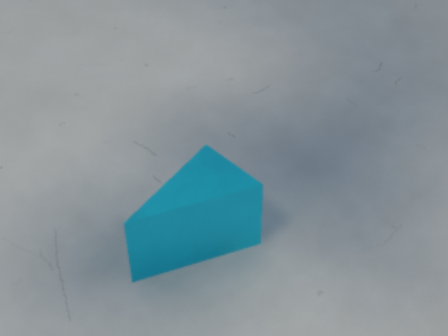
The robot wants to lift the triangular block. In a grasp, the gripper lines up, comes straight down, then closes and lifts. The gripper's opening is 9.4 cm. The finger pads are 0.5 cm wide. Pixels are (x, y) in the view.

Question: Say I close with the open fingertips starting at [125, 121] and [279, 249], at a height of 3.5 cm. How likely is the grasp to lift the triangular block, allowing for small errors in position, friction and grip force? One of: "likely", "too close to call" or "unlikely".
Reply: unlikely
